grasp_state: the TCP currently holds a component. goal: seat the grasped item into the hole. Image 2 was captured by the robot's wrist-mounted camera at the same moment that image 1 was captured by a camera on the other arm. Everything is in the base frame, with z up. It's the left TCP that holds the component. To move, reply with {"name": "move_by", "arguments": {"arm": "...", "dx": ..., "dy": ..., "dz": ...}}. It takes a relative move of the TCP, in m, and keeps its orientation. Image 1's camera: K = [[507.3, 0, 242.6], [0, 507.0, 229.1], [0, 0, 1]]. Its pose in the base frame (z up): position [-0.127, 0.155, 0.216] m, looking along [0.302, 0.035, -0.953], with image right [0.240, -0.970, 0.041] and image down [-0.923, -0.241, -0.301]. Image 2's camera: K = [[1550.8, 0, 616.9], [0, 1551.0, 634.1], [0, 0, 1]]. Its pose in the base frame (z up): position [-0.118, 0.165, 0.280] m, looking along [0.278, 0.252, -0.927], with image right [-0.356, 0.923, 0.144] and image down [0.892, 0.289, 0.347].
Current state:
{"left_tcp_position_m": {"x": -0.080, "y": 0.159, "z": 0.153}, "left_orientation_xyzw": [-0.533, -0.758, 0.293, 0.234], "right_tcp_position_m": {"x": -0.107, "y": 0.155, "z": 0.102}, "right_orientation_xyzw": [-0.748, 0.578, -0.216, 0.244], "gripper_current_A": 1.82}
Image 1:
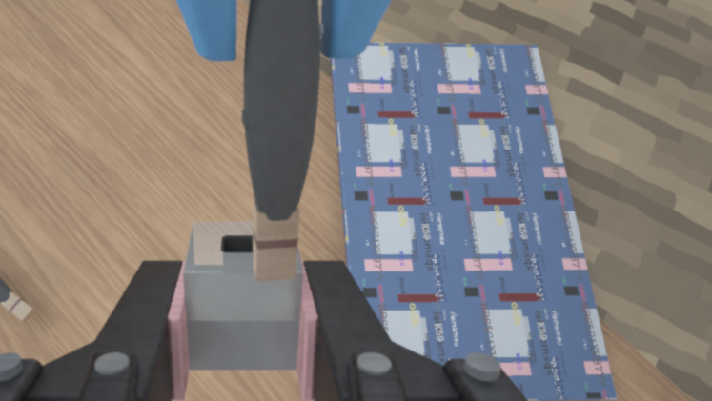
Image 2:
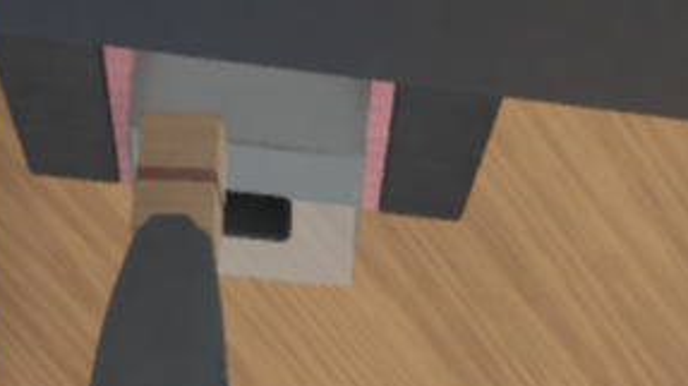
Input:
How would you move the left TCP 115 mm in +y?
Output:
{"name": "move_by", "arguments": {"arm": "left", "dx": 0.000, "dy": 0.115, "dz": 0.000}}
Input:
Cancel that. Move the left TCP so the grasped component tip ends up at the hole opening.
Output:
{"name": "move_by", "arguments": {"arm": "left", "dx": 0.006, "dy": 0.007, "dz": -0.009}}
